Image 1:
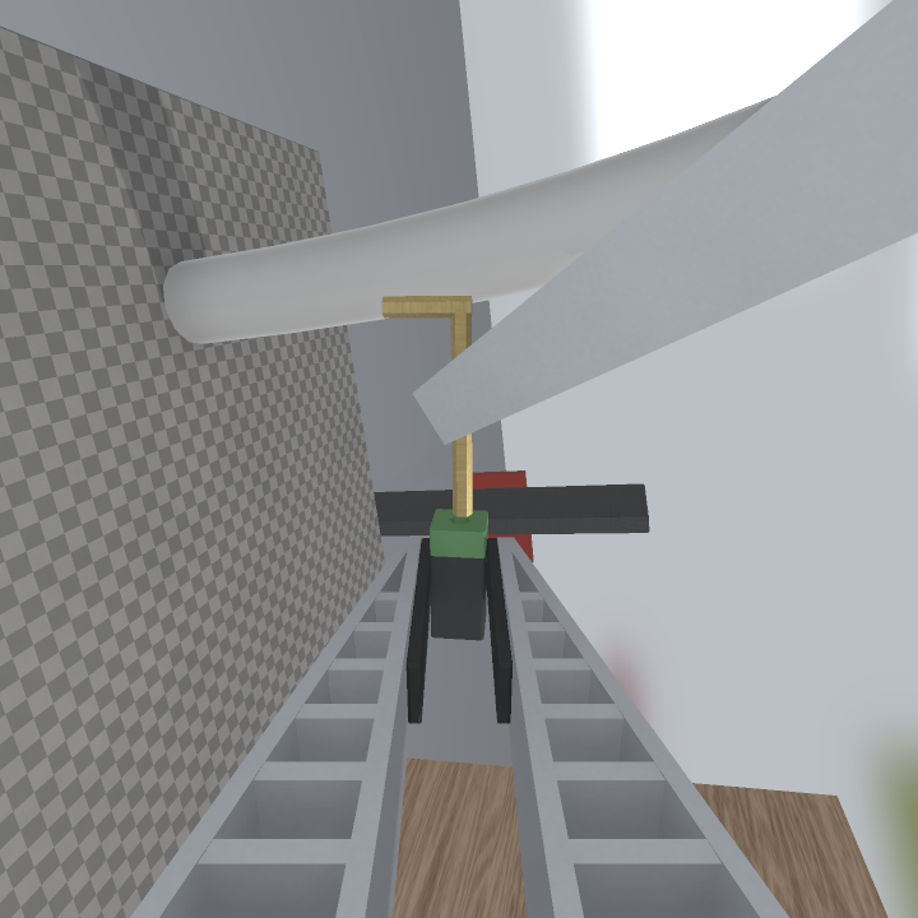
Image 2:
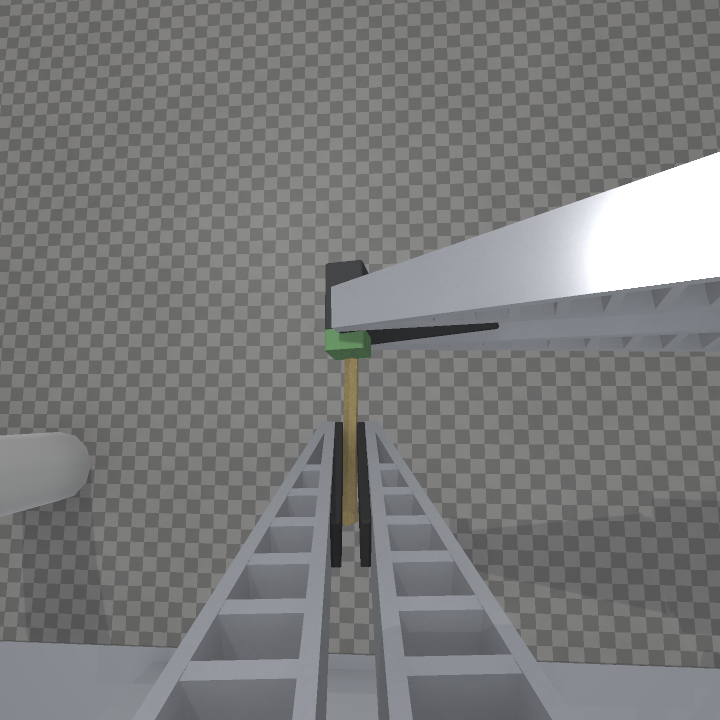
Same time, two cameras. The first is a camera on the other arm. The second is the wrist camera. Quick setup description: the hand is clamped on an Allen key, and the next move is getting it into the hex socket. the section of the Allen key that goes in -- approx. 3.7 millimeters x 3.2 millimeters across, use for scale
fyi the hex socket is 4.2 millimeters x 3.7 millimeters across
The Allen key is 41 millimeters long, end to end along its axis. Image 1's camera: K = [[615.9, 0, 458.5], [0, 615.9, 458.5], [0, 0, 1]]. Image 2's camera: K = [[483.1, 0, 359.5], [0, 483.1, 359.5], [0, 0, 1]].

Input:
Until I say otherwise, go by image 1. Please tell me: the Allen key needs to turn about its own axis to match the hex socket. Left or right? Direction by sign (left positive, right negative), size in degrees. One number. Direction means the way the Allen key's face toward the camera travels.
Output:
1
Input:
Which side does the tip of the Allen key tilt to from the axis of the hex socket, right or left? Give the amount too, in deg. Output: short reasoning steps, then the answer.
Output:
Tip at [462, 514]
30 mm back along its center line: [461, 359]
If it were straight, that would be at [463, 360]
The difference has a component of 1.8 px left
At about 5.59 px/mm, that's 1.8 / 5.59 = 0.3 mm
Its tail end leans asin(0.3 / 30) = 1° that way, so its tip points right
So: Right, 1°
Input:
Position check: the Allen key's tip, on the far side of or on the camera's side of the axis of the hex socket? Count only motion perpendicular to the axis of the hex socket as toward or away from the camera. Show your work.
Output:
Image 1: tip at [462, 514], hex socket at [459, 520]
Image 2: tip at [351, 359], hex socket at [348, 354]
Let g be the gap along the axis, d the offset away from image 1's camera, and s the offset to the right in image 1
s ≈ 0.5 mm
In image 1 it looks 1.0 mm out along the axis: 0.91 g + 0.41 d = 1.0
In image 2 it looks 0.8 mm across the axis (right is positive): -0.95 d - 0.32 s = 0.8
Solving: g = 1.6 mm, d = -1.0 mm
So: Camera's side
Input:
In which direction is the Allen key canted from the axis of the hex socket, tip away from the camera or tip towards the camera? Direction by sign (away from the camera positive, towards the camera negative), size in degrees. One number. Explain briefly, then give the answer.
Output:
If it were straight, the Allen key would be seen about 66° from end-on
It's seen about 68° from end-on
Its tail end leans 68 - 66 = 2° away from the camera, so its tip points towards the camera
So: -2
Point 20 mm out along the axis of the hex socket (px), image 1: [460, 421]
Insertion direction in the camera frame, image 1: [0.00, 0.95, 0.32]
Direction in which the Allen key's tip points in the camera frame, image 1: [0.01, 0.96, 0.29]
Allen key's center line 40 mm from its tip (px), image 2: [349, 521]
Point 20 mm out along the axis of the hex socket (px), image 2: [349, 431]
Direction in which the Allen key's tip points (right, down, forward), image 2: [0.01, -0.97, 0.23]
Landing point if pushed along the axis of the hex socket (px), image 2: [351, 353]
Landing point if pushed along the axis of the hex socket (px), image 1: [462, 522]
